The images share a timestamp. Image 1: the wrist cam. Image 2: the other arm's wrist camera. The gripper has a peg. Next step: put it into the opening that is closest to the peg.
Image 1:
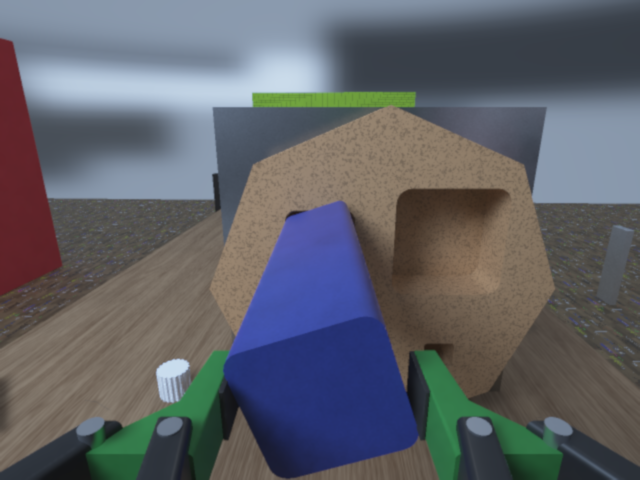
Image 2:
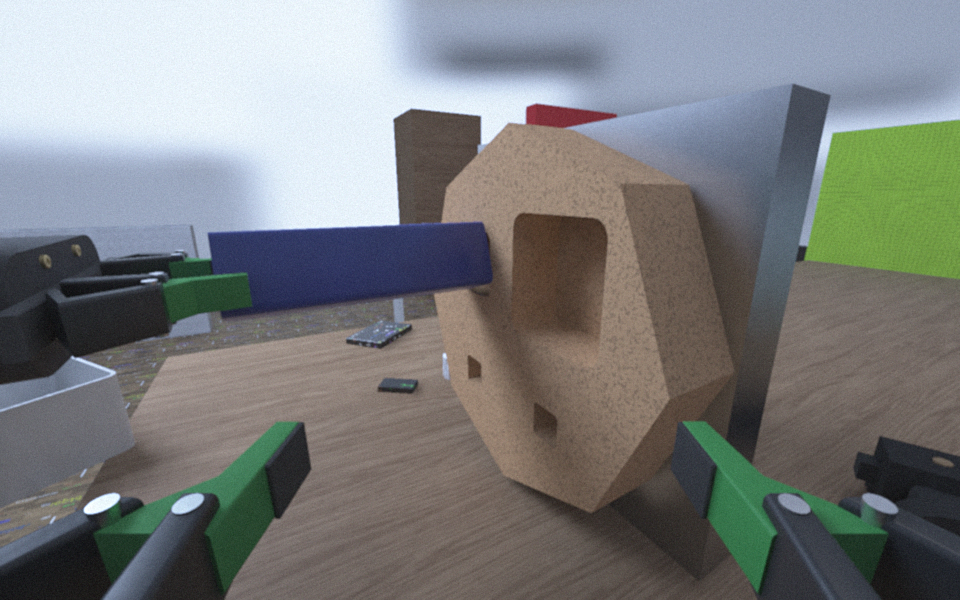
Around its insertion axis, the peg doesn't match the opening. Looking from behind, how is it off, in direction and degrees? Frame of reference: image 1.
Counter-clockwise by 18.4°

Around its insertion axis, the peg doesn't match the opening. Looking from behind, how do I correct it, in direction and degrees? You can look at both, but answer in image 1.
Clockwise by 18.4°

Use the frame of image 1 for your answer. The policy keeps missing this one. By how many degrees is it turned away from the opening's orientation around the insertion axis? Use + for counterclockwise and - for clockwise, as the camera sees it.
18.4°

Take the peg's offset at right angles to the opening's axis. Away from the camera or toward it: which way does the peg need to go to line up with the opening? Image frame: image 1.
away

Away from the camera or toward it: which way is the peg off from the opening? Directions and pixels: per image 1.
toward

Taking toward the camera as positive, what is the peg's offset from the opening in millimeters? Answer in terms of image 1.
3.7 mm

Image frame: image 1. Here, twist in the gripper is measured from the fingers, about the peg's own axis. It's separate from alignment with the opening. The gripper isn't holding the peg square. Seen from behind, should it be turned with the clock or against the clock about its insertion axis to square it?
It should be turned with the clock.

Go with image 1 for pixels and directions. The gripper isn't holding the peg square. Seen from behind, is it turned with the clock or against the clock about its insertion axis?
It's turned against the clock.

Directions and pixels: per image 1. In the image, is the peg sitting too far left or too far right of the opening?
Right

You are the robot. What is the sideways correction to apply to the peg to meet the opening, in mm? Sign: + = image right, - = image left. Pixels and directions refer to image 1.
-2.4 mm

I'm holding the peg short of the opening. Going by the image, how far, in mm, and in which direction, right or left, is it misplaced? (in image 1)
2.4 mm, right
